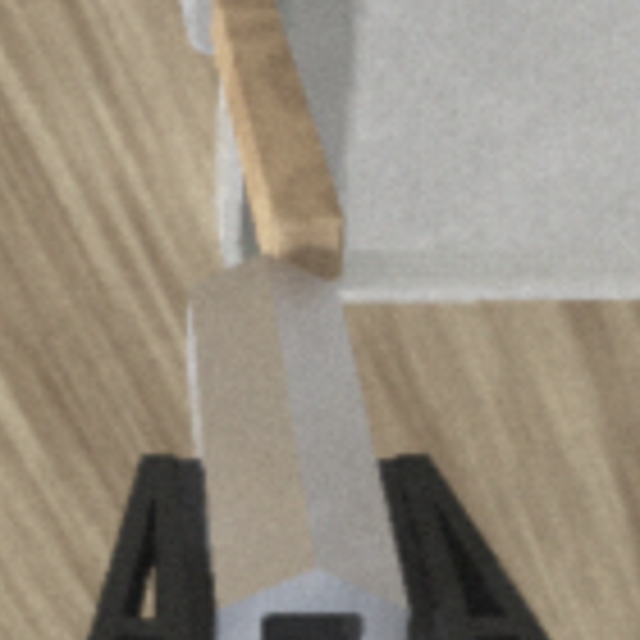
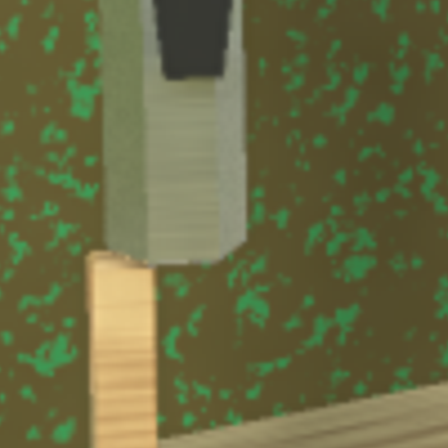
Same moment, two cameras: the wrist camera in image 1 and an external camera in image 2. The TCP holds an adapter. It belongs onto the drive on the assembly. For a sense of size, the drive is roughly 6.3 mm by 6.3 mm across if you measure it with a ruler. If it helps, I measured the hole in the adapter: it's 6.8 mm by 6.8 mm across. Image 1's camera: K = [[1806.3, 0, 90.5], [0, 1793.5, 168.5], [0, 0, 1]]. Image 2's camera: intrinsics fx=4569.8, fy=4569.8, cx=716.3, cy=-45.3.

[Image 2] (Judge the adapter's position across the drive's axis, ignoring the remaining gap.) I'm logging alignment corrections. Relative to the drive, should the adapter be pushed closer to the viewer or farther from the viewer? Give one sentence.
It should be pushed farther from the viewer.
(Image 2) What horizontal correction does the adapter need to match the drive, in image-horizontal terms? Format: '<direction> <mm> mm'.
left 6 mm
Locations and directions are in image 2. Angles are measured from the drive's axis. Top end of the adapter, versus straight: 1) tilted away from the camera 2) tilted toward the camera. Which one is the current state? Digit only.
2
